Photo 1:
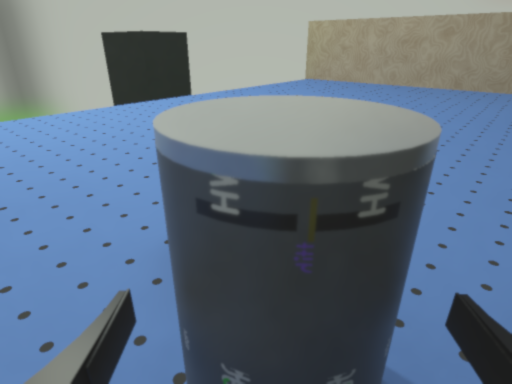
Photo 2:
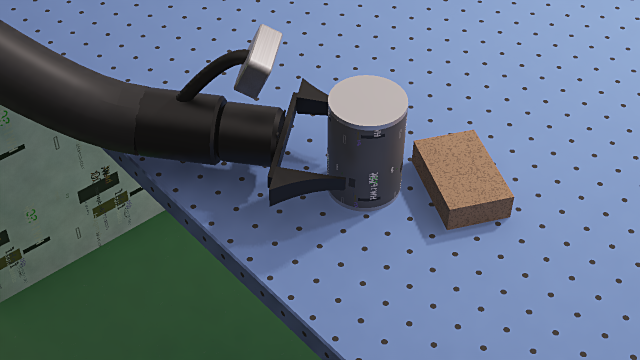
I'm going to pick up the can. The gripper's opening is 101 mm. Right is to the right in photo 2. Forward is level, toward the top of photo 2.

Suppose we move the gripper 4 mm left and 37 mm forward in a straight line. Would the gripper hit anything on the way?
Yes.
